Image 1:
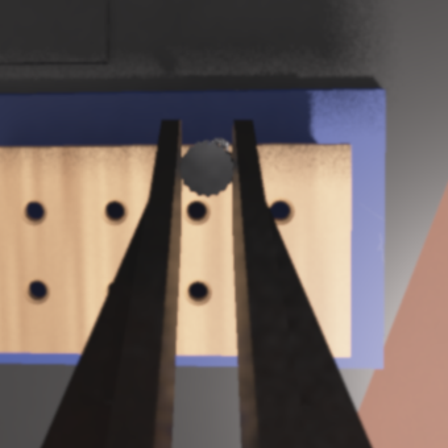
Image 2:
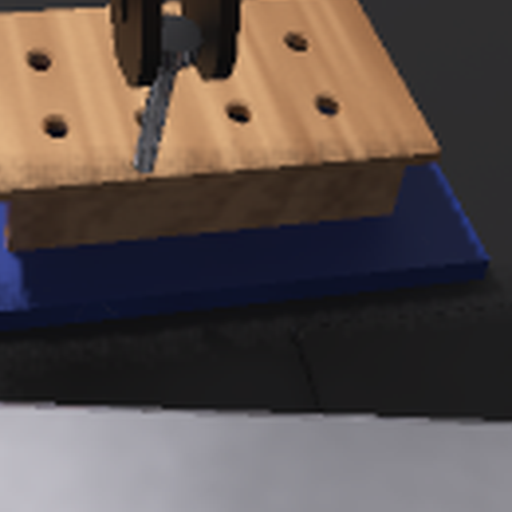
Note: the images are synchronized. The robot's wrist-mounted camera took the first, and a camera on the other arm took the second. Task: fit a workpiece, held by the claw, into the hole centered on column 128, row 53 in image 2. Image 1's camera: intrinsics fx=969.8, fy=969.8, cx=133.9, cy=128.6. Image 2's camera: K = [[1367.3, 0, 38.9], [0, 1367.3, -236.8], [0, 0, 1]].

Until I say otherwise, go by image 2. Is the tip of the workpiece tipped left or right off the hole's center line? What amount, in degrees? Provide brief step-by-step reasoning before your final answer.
Tip at [143, 165]
20 mm back along its center line: [169, 51]
If it were straight, that would be at [161, 49]
The difference has a component of 8.9 px right
At about 8.24 px/mm, that's 8.9 / 8.24 = 1.1 mm
Its tail end leans asin(1.1 / 20) = 3° that way, so its tip points left
Answer: 3° left

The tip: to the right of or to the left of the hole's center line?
Right

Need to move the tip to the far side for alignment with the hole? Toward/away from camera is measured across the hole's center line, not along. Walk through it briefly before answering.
Image 2: tip at [143, 165], hole at [128, 53]
Image 1: tip at [219, 147], hole at [197, 292]
Let g be the gap along the axis, d the offset away from image 2's camera, and s the offset to the right in image 2
s ≈ 4.2 mm
In image 2 it looks -13.8 mm out along the axis: 0.74 g + 0.67 d - 0.01 s = -13.8
In image 1 it looks -22.1 mm out along the axis: 0.29 g + 0.94 d - 0.17 s = -22.1
Solving: g = 2.8 mm, d = -23.6 mm
Answer: Yes
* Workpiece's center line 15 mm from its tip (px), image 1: [211, 161]
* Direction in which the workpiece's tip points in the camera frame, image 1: [0.16, -0.11, 0.98]
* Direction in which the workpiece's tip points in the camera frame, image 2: [-0.12, 0.85, 0.51]
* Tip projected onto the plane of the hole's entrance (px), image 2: [141, 179]
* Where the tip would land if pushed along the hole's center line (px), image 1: [219, 145]

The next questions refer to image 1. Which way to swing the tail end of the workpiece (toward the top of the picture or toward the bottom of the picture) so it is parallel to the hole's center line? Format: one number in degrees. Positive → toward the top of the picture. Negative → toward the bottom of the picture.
-1

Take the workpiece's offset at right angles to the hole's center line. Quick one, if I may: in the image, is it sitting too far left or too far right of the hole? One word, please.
right
